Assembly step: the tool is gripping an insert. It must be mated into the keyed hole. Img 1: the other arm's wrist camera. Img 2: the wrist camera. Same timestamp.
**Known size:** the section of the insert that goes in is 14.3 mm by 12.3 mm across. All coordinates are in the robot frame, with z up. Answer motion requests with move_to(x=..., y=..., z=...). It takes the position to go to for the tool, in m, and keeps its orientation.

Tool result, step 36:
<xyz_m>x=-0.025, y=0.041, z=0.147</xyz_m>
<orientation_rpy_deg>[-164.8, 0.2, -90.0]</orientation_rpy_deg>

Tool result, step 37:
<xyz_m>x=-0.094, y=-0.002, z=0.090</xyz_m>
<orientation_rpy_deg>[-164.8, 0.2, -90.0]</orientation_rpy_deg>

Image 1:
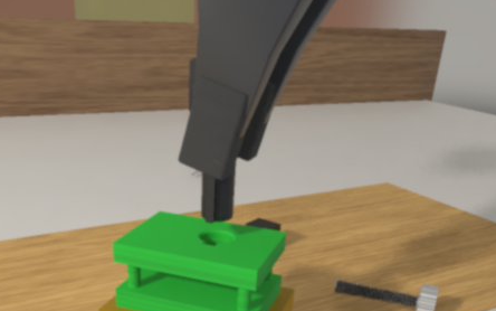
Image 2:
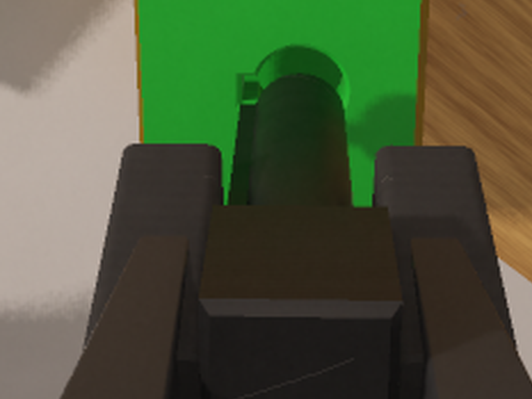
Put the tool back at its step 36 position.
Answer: move_to(x=-0.025, y=0.041, z=0.147)
